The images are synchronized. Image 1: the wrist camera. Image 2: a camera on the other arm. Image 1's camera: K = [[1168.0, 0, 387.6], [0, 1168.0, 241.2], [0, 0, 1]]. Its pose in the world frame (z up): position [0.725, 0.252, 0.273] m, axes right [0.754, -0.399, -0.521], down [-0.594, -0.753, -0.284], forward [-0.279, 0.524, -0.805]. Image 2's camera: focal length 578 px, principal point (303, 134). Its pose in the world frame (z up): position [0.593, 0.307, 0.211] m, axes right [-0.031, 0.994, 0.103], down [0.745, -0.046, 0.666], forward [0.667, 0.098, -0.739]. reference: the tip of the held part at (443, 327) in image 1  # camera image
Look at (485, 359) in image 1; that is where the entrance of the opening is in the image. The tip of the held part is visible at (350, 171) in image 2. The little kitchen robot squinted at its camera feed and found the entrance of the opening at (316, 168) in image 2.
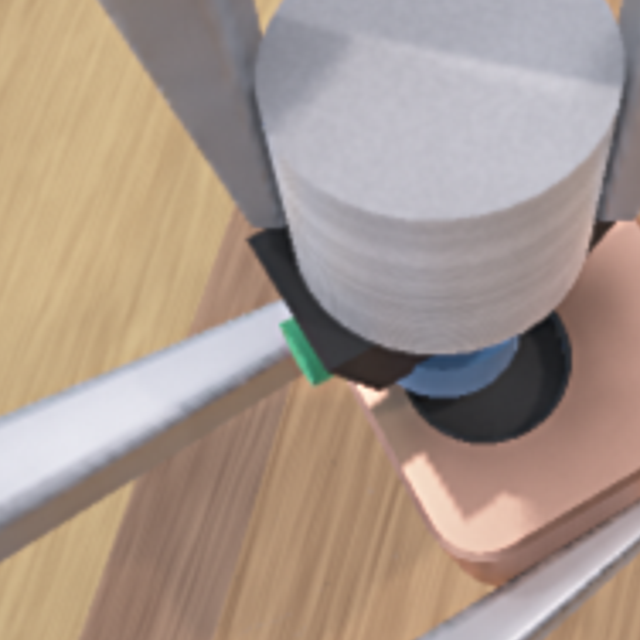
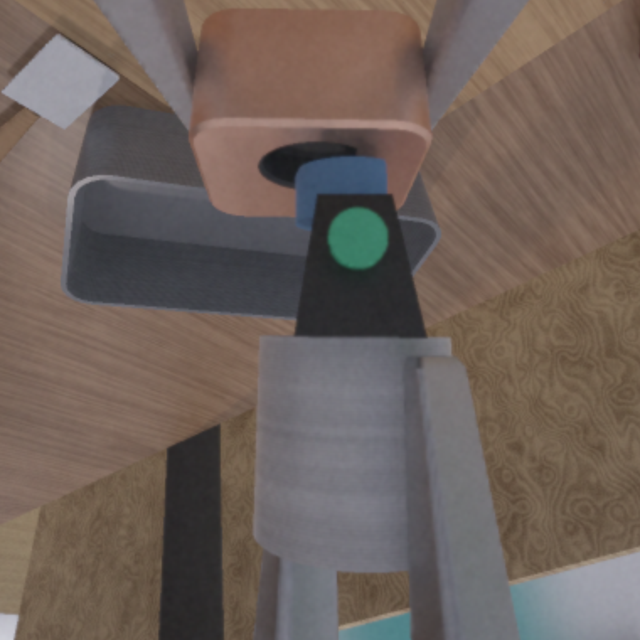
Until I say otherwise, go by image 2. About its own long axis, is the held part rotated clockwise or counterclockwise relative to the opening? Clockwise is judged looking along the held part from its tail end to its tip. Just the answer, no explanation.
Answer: counterclockwise
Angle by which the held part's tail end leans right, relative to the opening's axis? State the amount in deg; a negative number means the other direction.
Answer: 0
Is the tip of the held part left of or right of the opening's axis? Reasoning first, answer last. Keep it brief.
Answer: Tip at (350, 171), opening at (316, 168)
Gap along the axis ≈ 1.8 mm
Pushed straight in, it lands at (350, 163)
Its miss has a component of 33.5 px right
Scale that way ≈ 4.86 px/mm
Offset = 33.5 / 4.86 = 6.9 mm
So: right
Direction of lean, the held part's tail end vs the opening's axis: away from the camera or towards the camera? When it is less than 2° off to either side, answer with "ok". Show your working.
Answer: If it were straight, the held part would be seen about 66° from end-on
It's seen about 75° from end-on
Its tail end leans 75 - 66 = 9° away from the camera, so its tip points towards the camera
So: away
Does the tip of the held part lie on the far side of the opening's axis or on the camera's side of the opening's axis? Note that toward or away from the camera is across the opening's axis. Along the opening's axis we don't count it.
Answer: camera's side
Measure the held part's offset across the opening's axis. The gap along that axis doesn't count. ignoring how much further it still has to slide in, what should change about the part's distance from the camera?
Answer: make it farther
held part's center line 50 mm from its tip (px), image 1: (440, 132)
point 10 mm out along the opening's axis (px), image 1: (476, 336)
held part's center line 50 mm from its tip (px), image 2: (355, 448)
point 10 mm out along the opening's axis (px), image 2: (316, 214)
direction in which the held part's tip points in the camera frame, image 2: [0.01, -0.95, 0.32]
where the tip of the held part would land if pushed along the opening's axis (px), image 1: (445, 331)
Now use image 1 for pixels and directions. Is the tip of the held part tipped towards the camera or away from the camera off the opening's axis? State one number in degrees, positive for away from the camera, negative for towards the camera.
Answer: -2
